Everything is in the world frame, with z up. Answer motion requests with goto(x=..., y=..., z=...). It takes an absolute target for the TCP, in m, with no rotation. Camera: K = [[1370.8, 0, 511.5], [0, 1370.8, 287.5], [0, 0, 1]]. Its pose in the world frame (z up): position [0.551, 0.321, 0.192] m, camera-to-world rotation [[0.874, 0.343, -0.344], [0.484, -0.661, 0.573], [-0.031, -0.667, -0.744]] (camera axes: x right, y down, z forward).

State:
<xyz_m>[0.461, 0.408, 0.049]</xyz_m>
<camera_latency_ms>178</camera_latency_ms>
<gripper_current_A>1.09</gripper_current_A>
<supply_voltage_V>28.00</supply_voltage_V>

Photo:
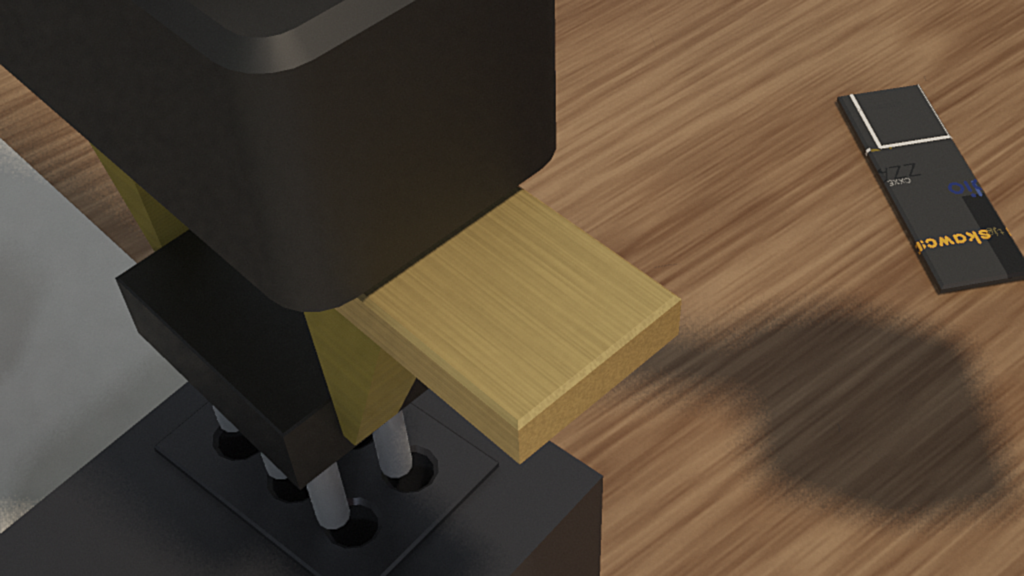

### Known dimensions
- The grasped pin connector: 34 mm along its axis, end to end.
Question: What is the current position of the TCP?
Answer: [0.461, 0.408, 0.049]
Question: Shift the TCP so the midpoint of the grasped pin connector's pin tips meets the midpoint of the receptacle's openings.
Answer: goto(x=0.463, y=0.408, z=0.048)
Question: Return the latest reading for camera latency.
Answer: 178 ms
